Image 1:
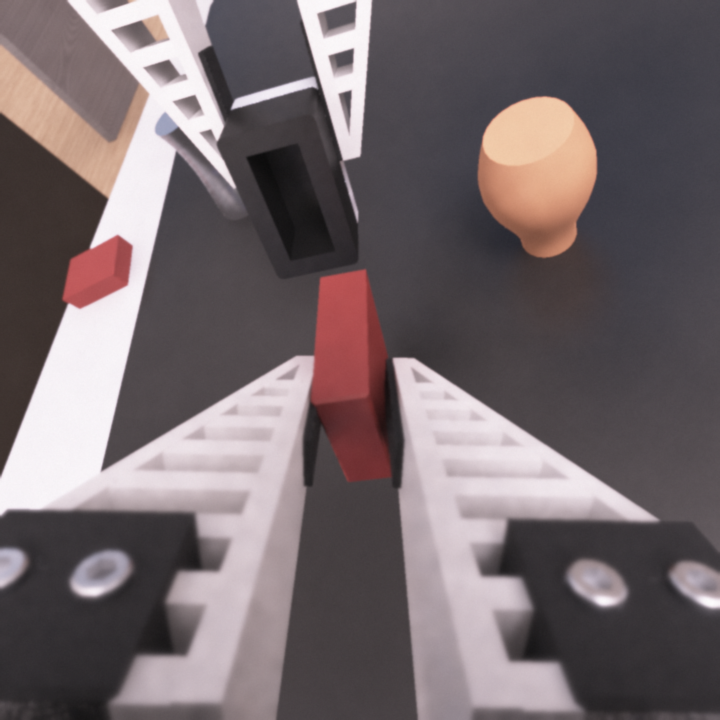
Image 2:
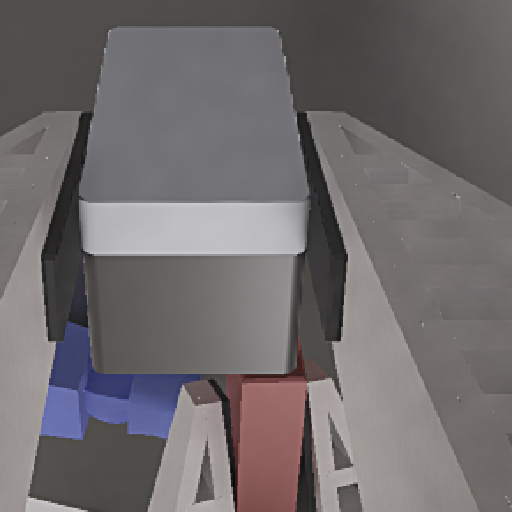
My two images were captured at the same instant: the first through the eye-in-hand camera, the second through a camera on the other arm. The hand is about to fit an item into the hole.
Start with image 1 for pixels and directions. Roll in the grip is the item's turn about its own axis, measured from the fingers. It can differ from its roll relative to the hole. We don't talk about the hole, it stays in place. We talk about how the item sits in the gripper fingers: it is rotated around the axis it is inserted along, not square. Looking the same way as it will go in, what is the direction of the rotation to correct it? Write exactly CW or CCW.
CW
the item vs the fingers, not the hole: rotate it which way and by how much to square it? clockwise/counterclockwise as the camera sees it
clockwise, 13°
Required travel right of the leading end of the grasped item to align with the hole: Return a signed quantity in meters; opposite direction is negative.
-0.0168
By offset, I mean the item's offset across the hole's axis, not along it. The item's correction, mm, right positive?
-16.8 mm
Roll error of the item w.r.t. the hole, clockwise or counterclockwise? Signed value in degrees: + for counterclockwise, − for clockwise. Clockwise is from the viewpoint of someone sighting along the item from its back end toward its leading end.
-2
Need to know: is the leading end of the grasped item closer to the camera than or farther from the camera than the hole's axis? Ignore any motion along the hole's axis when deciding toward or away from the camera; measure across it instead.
Farther
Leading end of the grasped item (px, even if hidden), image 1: (356, 318)
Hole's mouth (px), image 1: (294, 207)
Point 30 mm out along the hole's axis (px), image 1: (282, 282)
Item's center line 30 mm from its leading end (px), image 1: (357, 424)
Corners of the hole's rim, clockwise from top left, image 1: (245, 156), (298, 143), (335, 251), (290, 261)
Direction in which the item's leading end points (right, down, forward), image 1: [-0.01, -0.73, 0.69]
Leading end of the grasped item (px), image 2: (265, 317)
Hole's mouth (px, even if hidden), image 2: (194, 257)
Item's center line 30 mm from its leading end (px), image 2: (258, 440)
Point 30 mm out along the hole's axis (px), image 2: (194, 412)
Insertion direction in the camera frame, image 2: [0.00, -0.85, -0.52]
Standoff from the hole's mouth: 0.0265 m
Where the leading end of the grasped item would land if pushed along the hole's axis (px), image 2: (272, 184)
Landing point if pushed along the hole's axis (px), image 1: (356, 252)
